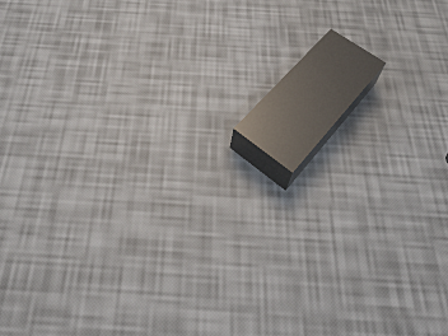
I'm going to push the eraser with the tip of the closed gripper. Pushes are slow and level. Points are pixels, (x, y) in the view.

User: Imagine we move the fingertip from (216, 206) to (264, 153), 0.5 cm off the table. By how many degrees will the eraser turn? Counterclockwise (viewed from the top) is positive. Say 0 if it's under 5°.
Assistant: 0
